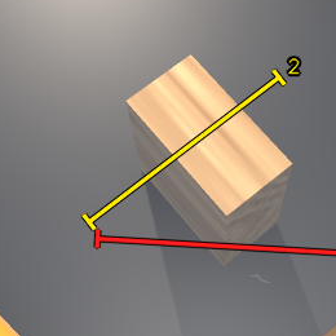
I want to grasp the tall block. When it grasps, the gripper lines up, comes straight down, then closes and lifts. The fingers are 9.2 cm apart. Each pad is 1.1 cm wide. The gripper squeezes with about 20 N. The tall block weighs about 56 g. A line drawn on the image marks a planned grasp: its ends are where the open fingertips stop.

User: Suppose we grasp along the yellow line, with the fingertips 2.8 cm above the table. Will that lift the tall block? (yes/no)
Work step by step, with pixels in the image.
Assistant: Open fingertips: (89, 222) and (278, 77)
Way in: clear.
The fingers overlap it by 3.5 cm from their tips.
Width at the pads: 2.7 cm
Once gripped, the pads press on it head-on.
Weight: about 56 g
Center of mass: (208, 167), 1.2 cm horizontally from the middle of where it's gripped
The pads can hold that.
Answer: yes
